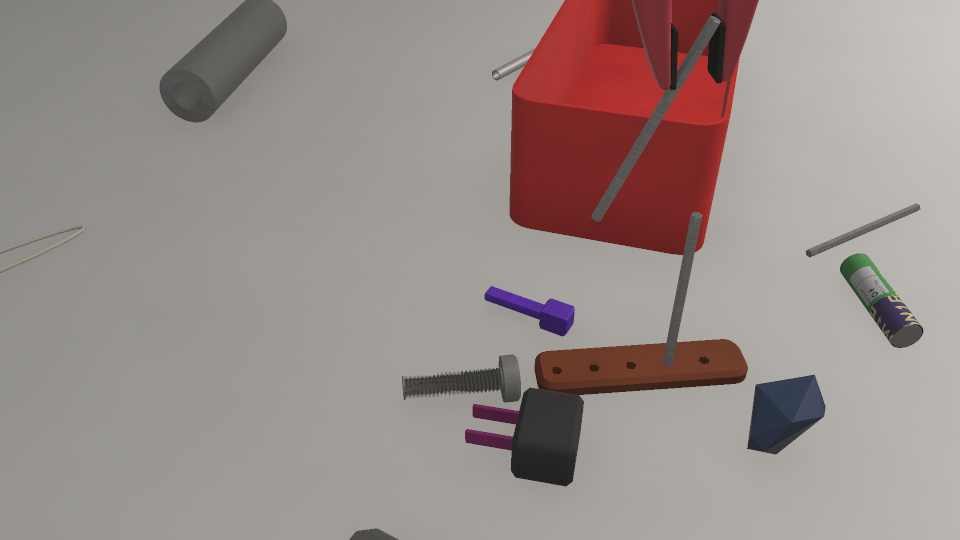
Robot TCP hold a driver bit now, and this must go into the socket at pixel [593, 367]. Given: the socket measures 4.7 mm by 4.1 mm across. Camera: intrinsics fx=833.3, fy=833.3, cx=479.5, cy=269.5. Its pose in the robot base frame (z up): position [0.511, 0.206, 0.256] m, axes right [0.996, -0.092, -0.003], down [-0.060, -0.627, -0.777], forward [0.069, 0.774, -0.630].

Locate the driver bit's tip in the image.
(596, 218)

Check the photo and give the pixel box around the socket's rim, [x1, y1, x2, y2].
[588, 364, 599, 371]

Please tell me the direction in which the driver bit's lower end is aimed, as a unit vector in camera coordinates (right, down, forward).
[-0.36, 0.71, 0.60]

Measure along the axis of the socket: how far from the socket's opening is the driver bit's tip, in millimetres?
75 mm

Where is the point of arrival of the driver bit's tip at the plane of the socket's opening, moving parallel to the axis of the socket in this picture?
(580, 364)

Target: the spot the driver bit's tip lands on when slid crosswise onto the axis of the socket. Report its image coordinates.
(611, 221)

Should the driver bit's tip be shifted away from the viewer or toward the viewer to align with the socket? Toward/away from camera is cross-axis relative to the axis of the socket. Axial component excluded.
toward

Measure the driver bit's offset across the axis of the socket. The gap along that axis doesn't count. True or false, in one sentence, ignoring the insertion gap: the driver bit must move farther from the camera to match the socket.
False, it must not move farther from the camera.

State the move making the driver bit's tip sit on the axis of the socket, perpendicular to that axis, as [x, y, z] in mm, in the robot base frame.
[5.0, -2.6, 0.0]

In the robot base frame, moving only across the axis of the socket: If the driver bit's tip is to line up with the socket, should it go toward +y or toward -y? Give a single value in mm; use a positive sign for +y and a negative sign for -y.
-3

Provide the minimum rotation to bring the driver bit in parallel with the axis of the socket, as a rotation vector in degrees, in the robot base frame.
[-3, -21, 0]

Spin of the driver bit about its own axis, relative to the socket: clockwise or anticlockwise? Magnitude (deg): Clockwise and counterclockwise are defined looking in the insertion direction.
Can't tell exactly from this view: somewhere between 27° clockwise and 5° anticlockwise. I'd look again from closer, or from another side.

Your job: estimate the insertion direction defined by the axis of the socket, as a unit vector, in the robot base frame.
[0.00, 0.00, -1.00]

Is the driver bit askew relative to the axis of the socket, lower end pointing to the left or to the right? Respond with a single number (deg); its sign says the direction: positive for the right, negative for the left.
-21

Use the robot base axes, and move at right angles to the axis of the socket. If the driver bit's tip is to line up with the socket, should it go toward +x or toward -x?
+x
